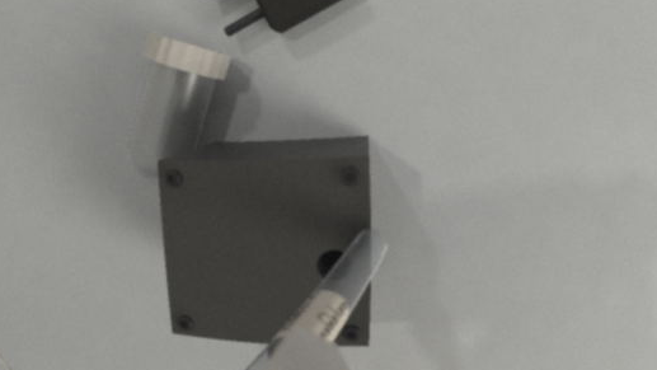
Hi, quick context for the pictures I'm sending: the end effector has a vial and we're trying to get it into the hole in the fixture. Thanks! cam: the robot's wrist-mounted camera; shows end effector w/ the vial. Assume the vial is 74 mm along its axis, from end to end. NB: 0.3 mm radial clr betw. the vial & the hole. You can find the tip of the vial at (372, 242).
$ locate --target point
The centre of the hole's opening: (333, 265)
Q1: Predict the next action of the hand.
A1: Tilt the vial's tail end 14° right and 7° closer to the camera, pivoting on its tip. Move the vial 10 mm left and 9 mm farther from the camera. Then push it straight in.
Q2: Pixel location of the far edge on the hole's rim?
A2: (332, 281)
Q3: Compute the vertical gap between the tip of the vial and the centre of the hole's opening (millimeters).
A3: 1
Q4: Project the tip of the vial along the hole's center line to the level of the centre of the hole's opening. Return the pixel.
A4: (372, 241)
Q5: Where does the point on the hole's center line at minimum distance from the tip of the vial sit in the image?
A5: (333, 267)
